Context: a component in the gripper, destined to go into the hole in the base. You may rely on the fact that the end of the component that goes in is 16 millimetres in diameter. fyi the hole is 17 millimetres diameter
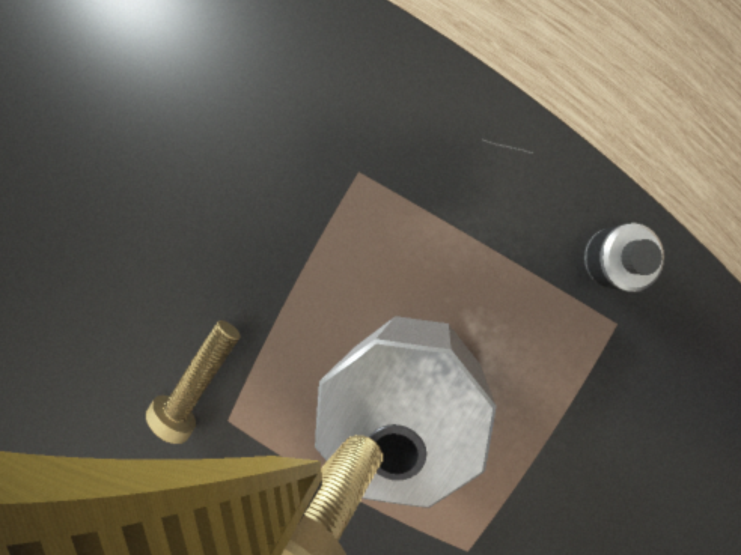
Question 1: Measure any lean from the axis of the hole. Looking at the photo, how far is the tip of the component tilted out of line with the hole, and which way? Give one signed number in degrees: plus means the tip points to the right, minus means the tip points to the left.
5°

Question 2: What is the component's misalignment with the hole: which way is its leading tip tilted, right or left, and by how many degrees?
Right, 5 degrees

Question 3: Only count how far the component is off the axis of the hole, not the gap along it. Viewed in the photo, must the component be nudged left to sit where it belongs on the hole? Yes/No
No

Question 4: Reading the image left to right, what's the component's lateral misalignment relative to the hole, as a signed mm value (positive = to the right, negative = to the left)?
-11.8 mm
